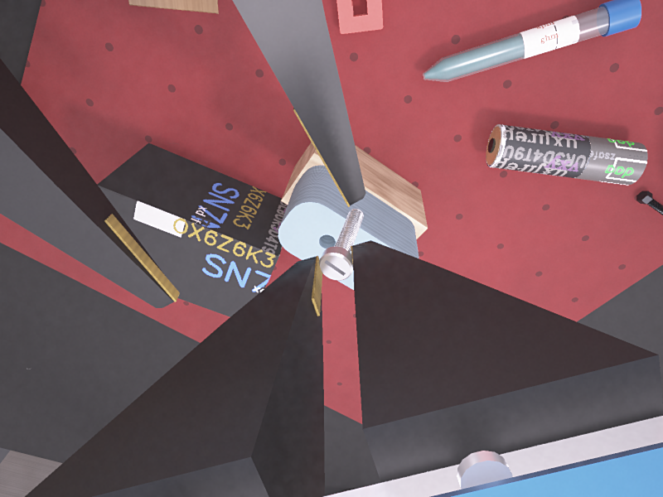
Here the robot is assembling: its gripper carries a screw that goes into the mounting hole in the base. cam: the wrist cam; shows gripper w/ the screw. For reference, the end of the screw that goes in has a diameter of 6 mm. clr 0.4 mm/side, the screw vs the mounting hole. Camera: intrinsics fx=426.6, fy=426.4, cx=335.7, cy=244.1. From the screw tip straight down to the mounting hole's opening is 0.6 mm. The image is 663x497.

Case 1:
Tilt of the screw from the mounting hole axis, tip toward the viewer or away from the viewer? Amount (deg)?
toward, 3°
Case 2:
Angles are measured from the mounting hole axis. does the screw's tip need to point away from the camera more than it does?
yes
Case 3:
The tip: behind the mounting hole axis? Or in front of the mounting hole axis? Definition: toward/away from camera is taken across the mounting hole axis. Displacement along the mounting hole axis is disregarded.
in front
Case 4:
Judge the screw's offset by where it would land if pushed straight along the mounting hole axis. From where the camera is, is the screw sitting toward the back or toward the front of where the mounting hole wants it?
front
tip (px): (356, 214)
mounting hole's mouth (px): (327, 241)
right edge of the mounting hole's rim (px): (335, 243)
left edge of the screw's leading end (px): (348, 213)
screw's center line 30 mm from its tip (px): (337, 261)
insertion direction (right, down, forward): [0.08, -0.55, 0.83]
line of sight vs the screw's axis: 34°
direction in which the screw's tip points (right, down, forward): [0.24, -0.57, 0.78]
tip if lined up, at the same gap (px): (327, 242)
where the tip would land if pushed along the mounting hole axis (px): (356, 213)
